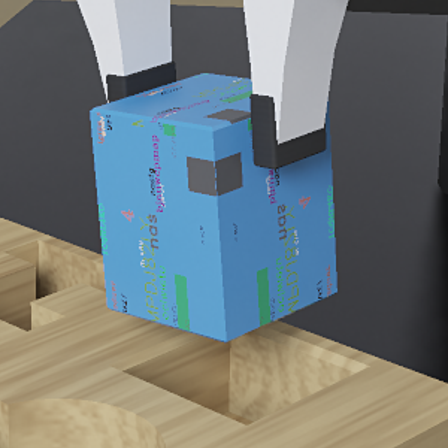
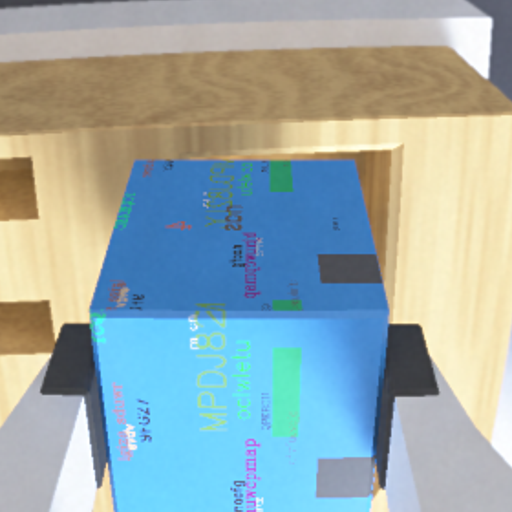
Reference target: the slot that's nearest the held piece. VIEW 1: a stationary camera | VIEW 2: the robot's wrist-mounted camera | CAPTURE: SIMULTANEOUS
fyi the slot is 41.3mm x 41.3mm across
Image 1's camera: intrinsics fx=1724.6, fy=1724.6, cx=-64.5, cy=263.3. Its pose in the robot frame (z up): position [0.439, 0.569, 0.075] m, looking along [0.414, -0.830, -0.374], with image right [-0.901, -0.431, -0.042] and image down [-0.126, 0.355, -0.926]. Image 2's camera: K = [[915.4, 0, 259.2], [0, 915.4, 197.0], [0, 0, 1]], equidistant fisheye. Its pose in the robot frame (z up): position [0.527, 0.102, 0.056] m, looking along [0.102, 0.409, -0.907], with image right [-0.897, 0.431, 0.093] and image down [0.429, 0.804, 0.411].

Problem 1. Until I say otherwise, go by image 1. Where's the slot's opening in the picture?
(238, 365)
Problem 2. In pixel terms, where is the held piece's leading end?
(221, 302)
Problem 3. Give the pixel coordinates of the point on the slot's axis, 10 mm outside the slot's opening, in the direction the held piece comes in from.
(238, 328)
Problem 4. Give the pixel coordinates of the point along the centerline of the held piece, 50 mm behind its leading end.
(208, 109)
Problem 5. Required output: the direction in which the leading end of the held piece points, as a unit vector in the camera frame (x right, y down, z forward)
[0.11, 0.94, 0.31]
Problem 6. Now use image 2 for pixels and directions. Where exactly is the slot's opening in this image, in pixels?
(292, 248)
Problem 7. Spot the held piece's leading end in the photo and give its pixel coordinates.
(245, 254)
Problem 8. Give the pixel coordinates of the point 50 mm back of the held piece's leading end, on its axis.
(240, 418)
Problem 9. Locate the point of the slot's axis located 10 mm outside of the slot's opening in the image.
(298, 271)
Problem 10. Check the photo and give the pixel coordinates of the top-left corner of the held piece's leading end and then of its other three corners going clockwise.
(139, 162), (349, 162), (340, 337), (151, 336)
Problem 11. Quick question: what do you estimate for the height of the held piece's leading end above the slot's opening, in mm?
12.0 mm
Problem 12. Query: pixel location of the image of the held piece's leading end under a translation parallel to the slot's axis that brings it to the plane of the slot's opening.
(240, 227)
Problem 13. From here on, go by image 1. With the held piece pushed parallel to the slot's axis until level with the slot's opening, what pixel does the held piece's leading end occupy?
(220, 345)
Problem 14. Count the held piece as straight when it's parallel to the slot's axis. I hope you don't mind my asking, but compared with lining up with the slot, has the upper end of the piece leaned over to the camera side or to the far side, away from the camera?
Far side
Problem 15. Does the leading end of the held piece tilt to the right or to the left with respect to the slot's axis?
Right
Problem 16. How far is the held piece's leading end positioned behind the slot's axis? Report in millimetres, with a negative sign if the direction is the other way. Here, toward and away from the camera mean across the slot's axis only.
11.3
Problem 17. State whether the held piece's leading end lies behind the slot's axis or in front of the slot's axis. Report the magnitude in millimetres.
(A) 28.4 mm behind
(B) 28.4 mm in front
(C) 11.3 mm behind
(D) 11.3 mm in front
C
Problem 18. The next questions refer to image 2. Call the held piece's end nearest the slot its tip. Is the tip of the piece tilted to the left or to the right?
The tip is tilted to the right.
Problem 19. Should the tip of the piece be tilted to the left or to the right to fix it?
The tip should be tilted to the left.
